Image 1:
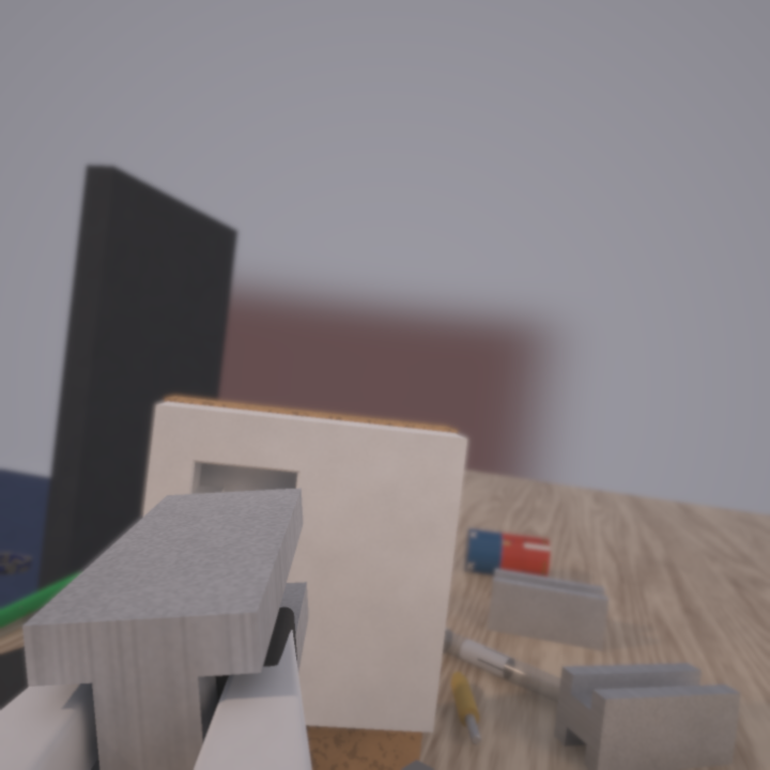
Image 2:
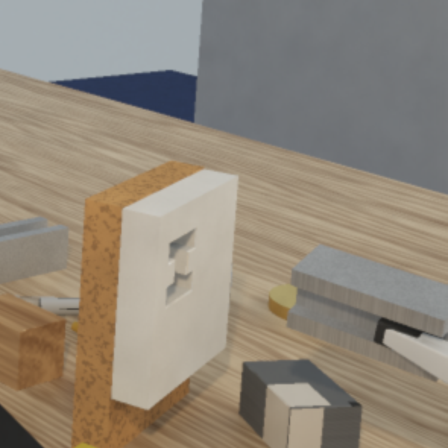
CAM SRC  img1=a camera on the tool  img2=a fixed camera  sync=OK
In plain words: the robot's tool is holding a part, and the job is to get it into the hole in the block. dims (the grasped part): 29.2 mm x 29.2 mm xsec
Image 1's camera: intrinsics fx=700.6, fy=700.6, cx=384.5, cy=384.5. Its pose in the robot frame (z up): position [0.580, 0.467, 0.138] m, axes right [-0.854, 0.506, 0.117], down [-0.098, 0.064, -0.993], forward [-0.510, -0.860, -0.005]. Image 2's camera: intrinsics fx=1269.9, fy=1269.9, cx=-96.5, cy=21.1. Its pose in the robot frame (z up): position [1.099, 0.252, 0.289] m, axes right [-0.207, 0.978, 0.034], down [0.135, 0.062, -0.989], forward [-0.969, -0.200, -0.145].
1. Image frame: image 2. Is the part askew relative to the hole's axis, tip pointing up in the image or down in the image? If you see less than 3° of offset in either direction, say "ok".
Up

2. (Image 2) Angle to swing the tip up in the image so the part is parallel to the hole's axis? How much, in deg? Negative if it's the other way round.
-6

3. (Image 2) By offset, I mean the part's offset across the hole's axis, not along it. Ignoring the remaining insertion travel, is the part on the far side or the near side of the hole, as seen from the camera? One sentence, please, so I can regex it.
It is on the far side.

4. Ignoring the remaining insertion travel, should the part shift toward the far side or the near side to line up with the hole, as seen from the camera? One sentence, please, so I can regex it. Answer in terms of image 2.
It should shift toward the near side.

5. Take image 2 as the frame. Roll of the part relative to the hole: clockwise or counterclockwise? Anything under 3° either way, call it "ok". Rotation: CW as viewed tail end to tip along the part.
Counterclockwise

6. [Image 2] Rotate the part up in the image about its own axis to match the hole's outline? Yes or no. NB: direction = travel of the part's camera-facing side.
Yes

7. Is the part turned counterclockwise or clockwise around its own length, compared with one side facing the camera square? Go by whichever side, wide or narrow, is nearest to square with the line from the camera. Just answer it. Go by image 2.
Counterclockwise

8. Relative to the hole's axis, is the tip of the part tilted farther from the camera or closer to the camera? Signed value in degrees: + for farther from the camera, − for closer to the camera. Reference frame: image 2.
+3

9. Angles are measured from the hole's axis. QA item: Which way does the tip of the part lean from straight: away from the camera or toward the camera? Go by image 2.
The tip leans 3° away from the camera.
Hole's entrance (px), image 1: [240, 518]
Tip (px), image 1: [238, 556]
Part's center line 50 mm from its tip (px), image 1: [180, 669]
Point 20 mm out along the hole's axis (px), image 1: [234, 533]
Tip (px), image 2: [303, 285]
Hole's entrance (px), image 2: [181, 267]
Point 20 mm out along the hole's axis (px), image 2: [222, 277]
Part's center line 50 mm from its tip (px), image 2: [415, 323]
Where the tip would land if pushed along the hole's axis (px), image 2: [185, 257]
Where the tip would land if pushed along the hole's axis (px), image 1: [255, 507]

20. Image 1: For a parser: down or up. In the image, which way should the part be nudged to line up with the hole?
down
